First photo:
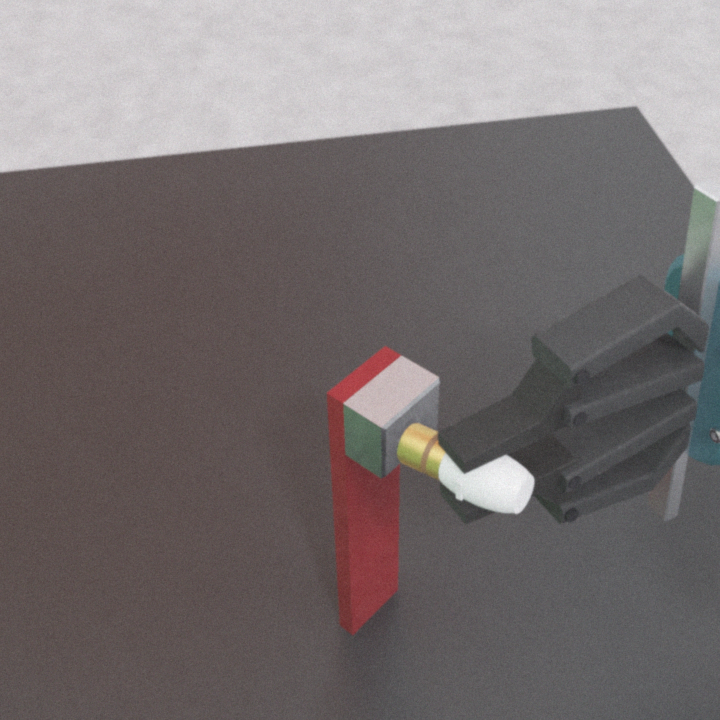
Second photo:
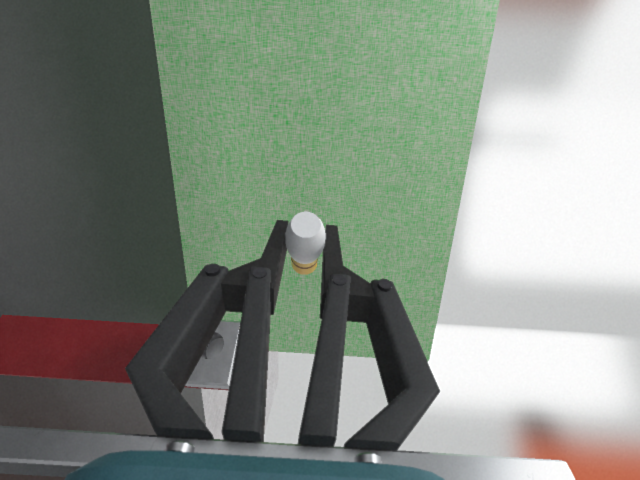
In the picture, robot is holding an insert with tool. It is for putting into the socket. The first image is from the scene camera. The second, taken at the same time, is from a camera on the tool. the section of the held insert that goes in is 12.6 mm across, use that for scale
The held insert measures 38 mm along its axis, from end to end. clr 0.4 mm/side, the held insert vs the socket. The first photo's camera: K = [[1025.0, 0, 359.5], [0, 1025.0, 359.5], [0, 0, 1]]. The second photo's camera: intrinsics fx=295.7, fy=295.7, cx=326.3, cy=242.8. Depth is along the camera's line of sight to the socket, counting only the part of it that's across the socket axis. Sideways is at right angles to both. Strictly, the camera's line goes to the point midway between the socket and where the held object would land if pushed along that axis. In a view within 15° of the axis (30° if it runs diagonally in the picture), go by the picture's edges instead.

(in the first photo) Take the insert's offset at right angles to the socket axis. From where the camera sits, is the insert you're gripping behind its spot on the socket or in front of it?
In front

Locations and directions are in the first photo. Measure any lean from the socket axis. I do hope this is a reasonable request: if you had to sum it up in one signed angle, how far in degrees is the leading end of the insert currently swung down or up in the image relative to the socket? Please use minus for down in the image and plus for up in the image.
-7°

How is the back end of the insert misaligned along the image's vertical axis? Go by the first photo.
Tilted up

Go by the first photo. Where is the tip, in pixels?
(408,442)

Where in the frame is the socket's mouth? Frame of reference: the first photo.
(408,433)

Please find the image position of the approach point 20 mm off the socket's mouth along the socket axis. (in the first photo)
(452,461)

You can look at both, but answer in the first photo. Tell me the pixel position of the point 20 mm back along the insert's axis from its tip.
(466,468)

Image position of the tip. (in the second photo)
(304,262)

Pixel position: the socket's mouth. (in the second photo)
(210,345)

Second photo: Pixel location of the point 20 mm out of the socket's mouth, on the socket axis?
(195,335)

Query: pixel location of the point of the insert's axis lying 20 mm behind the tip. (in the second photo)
(305,245)

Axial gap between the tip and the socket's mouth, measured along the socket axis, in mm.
28.5 mm

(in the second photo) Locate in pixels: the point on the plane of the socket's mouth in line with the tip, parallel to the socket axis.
(307,286)

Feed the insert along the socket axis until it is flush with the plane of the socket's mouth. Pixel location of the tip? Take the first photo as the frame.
(337,397)

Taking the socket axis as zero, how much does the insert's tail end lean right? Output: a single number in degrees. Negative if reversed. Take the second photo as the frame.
1
